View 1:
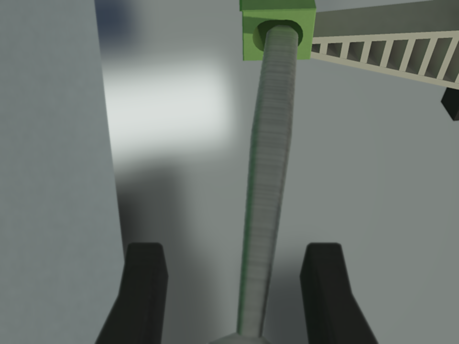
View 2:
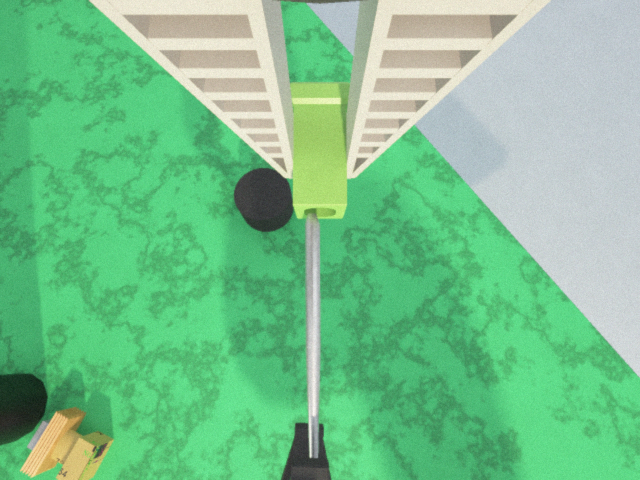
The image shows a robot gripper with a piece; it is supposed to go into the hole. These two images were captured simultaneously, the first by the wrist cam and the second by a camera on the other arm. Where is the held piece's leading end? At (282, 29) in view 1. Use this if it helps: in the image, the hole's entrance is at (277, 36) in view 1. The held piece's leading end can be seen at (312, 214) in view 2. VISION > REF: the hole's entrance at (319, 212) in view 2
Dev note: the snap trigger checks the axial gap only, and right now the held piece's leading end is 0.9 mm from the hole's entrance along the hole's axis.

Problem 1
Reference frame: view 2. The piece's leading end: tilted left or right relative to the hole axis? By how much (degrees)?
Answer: 0 degrees
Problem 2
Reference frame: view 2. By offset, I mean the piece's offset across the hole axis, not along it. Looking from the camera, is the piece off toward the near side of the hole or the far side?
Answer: Near side
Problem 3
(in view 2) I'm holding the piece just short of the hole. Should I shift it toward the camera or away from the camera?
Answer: I should shift it away from the camera.
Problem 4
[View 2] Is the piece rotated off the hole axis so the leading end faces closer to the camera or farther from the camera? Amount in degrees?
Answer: 7 degrees closer
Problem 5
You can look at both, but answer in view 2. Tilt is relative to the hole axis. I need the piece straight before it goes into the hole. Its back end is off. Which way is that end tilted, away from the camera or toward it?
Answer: Away from the camera.
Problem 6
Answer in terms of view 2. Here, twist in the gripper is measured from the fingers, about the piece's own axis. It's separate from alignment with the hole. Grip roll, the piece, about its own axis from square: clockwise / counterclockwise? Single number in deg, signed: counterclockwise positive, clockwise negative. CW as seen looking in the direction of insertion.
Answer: 0
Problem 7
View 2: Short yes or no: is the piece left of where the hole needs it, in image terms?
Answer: Yes
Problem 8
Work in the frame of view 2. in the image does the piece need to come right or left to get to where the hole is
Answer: right
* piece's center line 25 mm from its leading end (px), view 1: (277, 77)
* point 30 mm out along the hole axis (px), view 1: (283, 94)
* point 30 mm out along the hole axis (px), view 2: (319, 295)
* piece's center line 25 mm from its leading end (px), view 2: (312, 283)
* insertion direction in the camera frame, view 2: [0.00, -0.99, 0.13]
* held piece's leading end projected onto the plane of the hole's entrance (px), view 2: (312, 211)
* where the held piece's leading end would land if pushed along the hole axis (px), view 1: (282, 28)
